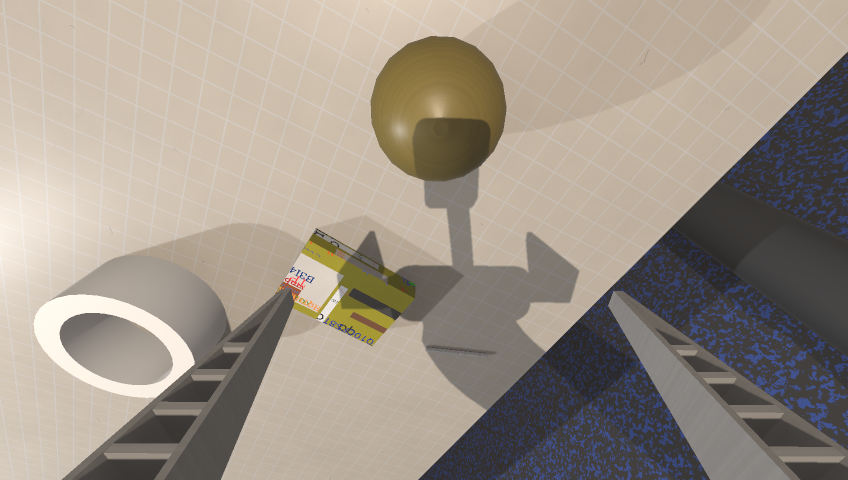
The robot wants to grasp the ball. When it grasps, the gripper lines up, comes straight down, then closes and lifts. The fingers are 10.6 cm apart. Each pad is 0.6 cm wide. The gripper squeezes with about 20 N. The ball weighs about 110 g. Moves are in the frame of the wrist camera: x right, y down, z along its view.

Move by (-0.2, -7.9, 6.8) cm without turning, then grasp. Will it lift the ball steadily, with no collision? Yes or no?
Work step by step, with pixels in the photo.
Open fingertips: (337, 126) and (536, 127)
Their height above the table: 3.6 cm
Way in: clear.
The fingers overlap it by 3.4 cm from their tips.
Width at the pads: 6.9 cm
Once gripped, the pads press on it head-on.
Weight: about 110 g
Center of mass: (437, 113), 0.7 cm horizontally from the middle of where it's gripped
The pads can hold that.
Answer: Yes
